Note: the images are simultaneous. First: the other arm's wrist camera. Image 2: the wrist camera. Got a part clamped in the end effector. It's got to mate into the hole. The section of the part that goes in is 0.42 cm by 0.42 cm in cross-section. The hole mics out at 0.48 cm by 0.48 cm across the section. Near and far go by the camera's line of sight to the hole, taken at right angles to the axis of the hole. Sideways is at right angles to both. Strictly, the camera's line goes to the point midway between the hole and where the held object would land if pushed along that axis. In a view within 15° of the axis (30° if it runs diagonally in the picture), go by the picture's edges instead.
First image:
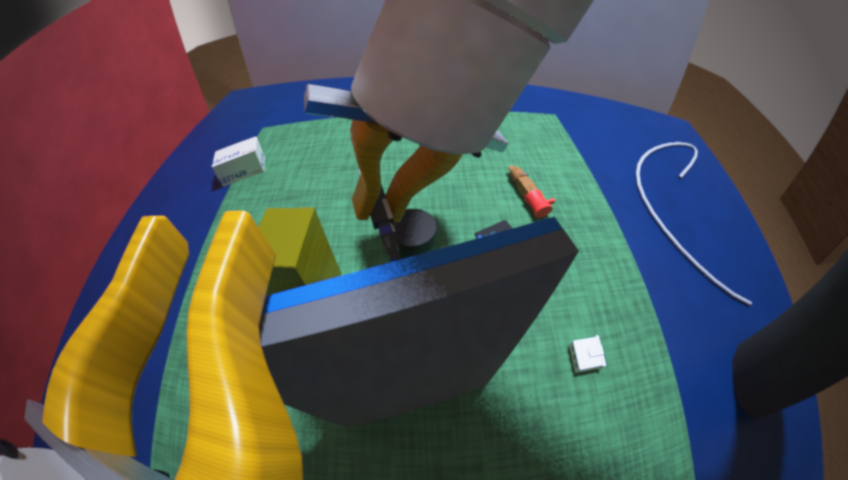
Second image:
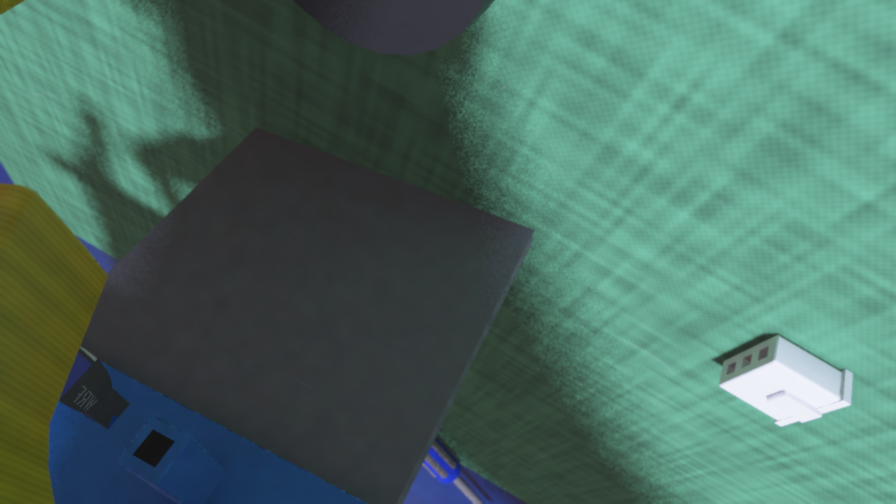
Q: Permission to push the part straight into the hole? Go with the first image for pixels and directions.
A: Yes. It's lined up and straight, so push it straight in.

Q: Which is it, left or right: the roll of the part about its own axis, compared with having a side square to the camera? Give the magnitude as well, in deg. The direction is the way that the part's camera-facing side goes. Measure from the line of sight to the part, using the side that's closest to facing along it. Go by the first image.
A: Hard to tell from this view: probably between 21 deg left and 26 deg right. I'd look again from closer, or from another side.

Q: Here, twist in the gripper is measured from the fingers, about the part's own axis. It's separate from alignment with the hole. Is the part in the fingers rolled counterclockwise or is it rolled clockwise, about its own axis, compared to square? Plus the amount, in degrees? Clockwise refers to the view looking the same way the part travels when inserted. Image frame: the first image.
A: clockwise, 26 deg

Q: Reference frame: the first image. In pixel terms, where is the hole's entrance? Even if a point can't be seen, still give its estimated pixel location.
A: [407, 294]

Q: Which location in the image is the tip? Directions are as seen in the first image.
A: [396, 262]

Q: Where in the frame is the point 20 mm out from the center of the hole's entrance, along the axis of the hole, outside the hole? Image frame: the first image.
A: [394, 255]

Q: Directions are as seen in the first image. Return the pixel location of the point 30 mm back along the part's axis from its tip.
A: [380, 212]

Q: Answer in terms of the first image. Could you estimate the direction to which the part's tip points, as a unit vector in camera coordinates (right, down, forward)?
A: [0.32, 0.75, -0.57]

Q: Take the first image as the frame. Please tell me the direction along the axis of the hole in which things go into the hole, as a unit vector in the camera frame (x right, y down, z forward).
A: [0.32, 0.75, -0.57]

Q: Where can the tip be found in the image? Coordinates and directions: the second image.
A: [108, 410]

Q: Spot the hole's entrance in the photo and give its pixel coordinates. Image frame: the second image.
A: [153, 448]

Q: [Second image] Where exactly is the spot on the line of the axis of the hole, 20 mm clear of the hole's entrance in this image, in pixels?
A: [97, 400]

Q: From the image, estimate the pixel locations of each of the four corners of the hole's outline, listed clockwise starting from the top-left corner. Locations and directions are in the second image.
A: [152, 429], [175, 441], [154, 467], [132, 454]

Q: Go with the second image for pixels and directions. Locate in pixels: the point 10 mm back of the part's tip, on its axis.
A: [74, 381]

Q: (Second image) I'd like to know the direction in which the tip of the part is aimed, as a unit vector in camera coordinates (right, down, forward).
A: [-0.02, 0.60, 0.80]

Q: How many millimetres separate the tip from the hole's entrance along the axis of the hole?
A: 16.1 mm

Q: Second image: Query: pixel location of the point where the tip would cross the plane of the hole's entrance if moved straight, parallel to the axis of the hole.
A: [152, 447]

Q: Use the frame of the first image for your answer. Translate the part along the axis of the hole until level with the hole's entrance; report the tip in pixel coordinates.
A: [407, 294]
